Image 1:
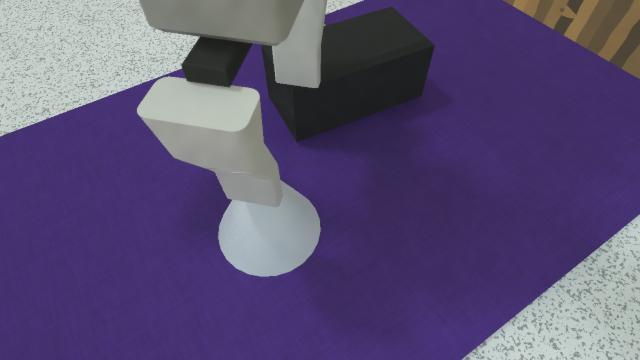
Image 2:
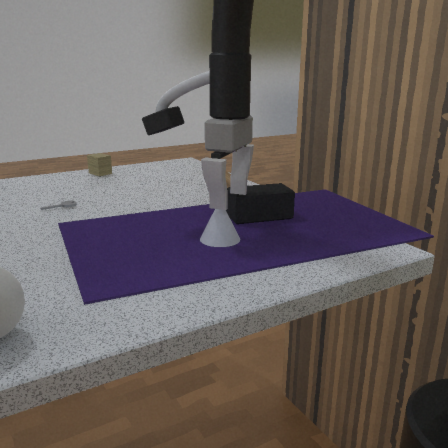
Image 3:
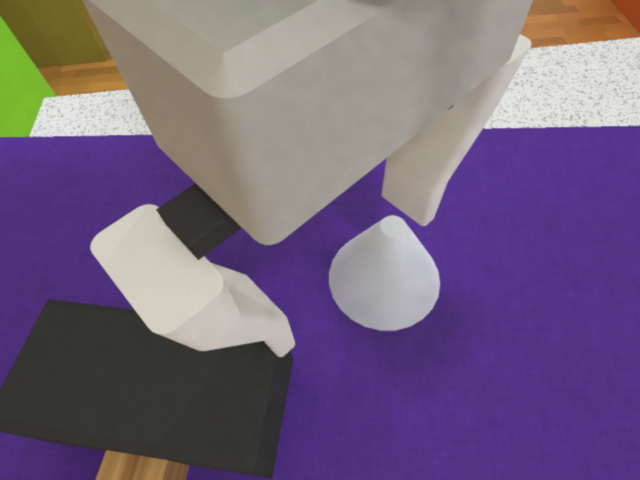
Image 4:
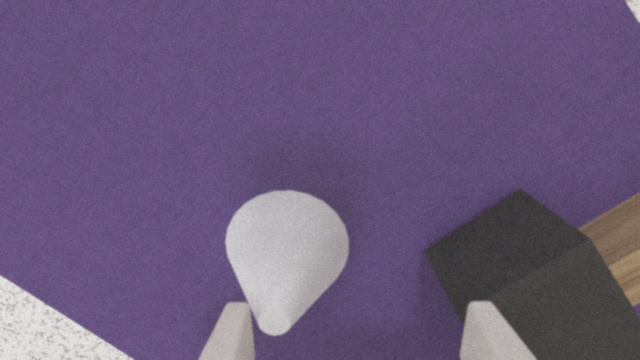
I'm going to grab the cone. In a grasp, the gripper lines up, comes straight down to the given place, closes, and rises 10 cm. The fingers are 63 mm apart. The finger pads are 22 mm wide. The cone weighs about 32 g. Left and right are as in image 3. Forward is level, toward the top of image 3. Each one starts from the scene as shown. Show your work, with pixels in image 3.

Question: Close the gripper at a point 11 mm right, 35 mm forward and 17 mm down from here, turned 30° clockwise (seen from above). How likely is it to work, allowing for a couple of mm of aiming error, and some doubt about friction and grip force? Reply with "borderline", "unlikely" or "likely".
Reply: Open fingertips: [294, 226] and [433, 195]
Their height above the table: 27 mm
Way in: clear.
The fingers overlap it by 6 mm from their tips.
They only catch its edge, so the first finger pushes it aside.
Answer: unlikely

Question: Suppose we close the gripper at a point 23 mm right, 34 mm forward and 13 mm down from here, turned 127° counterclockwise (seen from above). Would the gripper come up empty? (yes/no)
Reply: Open fingertips: [321, 198] and [471, 213]
Their height above the table: 31 mm
Way in: clear.
The fingers overlap it by 6 mm from their tips.
They meet a corner or a slope.
That's too steep for friction to hold.
Answer: yes
